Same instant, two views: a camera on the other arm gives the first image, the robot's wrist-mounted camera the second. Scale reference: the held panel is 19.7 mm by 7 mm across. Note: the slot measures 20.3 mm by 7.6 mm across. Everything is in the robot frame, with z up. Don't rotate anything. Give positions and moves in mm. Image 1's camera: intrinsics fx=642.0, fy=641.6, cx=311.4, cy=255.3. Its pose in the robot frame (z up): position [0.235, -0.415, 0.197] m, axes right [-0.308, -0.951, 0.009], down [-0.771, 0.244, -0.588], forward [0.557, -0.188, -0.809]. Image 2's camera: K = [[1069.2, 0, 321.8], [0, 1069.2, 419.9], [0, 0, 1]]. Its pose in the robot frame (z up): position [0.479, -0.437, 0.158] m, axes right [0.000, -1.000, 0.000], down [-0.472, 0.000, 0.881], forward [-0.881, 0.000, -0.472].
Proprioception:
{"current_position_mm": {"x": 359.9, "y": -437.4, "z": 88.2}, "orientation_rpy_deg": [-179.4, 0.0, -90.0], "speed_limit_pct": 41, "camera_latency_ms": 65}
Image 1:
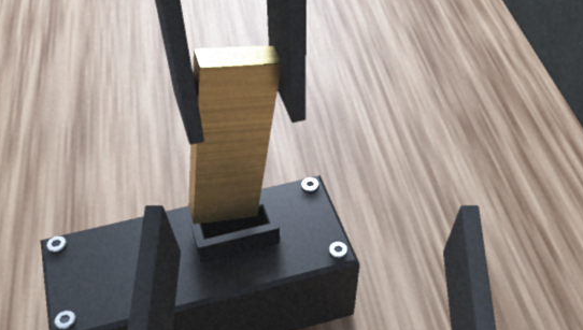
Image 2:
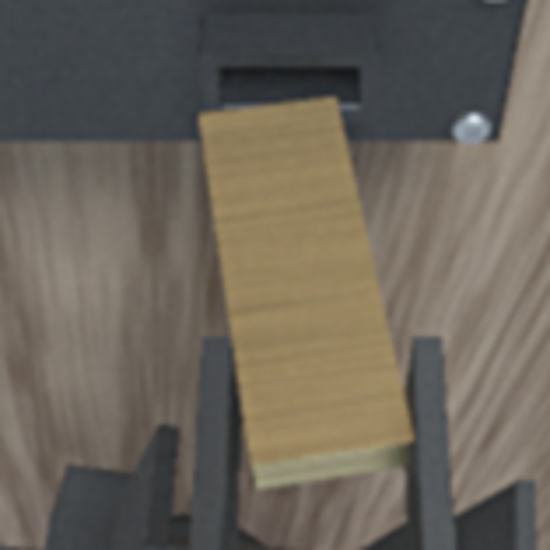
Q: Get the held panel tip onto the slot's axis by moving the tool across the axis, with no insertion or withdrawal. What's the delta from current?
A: {"x": 0.4, "y": -3.0, "z": 0.0}

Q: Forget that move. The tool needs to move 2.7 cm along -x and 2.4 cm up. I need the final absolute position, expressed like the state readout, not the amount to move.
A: {"x": 332.9, "y": -437.4, "z": 112.2}
